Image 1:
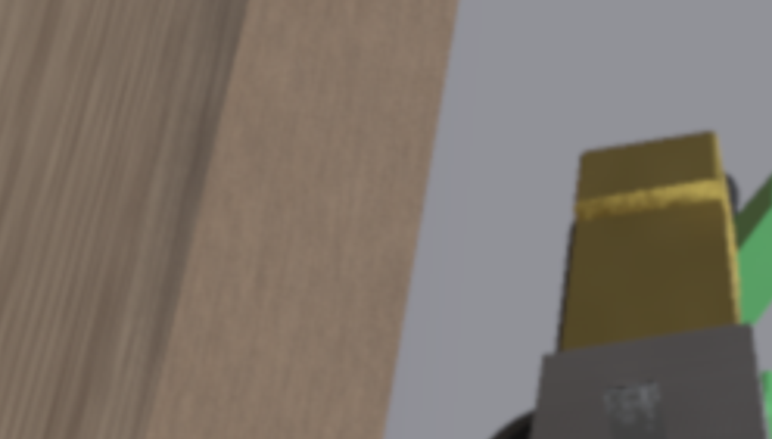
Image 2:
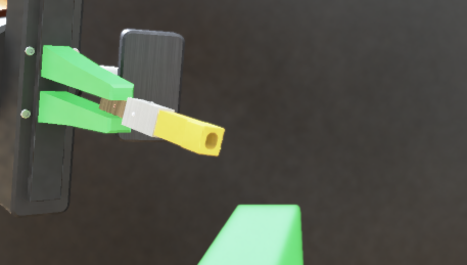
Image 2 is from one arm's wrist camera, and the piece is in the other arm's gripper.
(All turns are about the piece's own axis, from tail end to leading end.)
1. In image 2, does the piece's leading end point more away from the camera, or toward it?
Toward
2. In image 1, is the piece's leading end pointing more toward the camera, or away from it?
Away
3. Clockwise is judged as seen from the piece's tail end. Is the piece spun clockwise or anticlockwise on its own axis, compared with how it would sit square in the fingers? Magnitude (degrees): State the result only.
Anticlockwise, 9.5°
